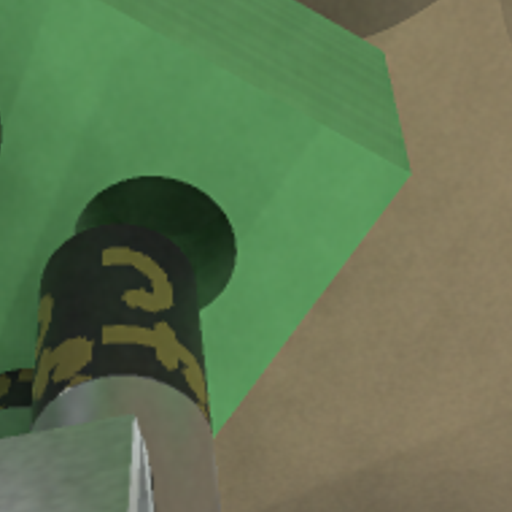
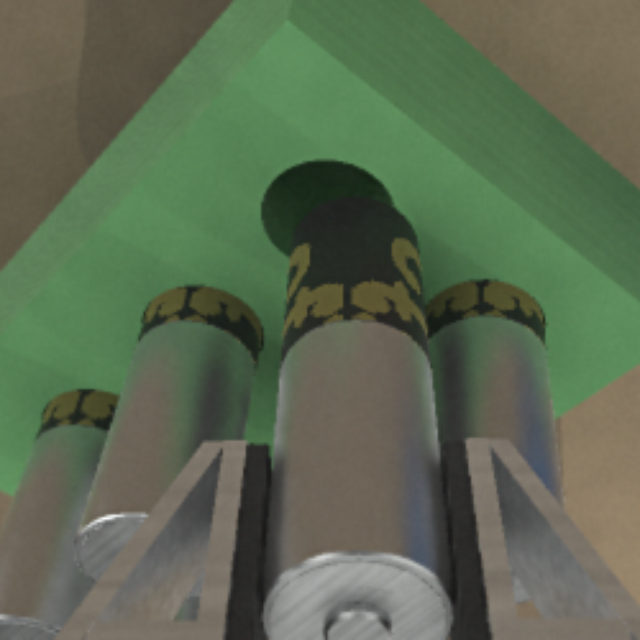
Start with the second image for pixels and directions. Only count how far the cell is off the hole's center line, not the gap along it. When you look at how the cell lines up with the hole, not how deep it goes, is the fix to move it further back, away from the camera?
No
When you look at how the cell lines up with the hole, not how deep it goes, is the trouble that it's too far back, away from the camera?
Yes
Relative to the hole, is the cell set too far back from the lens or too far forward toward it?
Too far back from the lens, 4 mm.
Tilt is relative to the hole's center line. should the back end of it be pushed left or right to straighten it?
left
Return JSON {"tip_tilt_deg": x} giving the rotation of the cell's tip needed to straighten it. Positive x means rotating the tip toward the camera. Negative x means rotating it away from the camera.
{"tip_tilt_deg": 5}
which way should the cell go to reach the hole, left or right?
left
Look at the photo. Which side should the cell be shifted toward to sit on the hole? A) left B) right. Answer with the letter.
A
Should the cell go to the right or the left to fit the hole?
It should go to the left.
